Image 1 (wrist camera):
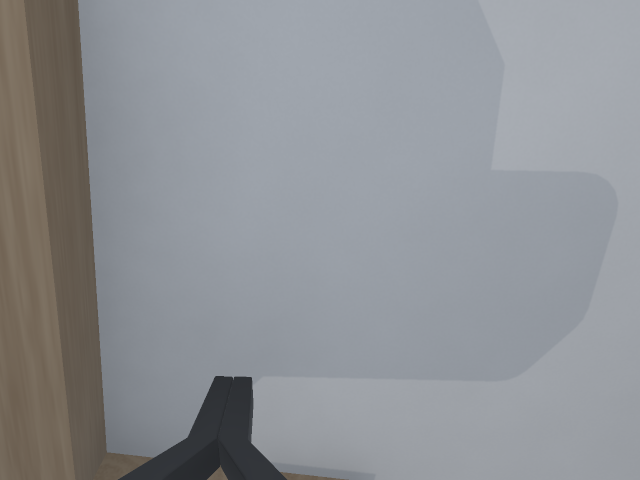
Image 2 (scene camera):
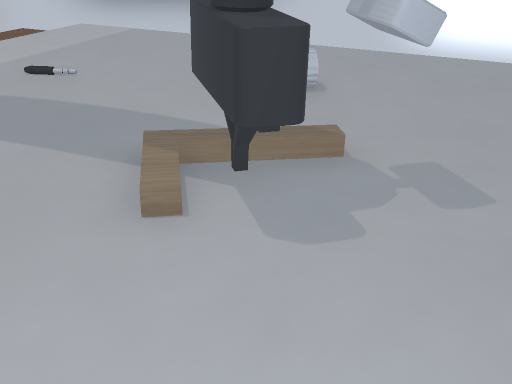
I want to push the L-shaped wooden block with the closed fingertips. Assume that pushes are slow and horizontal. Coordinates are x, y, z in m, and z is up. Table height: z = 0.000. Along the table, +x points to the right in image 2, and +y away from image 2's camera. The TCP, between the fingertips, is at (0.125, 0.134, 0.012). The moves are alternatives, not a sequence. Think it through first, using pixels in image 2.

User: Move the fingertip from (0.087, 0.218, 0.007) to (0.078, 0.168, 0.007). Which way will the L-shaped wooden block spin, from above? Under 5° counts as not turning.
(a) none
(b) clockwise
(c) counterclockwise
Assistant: Center of mass: (218, 153)
Path: (199, 135) to (182, 156)
Looking along the push, its line passes 0.029 m right of the center of mass.
Pushing on the right turns it counterclockwise.
Answer: c

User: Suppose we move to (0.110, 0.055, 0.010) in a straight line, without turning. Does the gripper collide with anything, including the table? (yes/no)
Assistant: Path of the gripper's tip: (239, 168) to (210, 221)
Height above the table: 0.012 m to 0.010 m
Nothing is in the way.
Answer: no
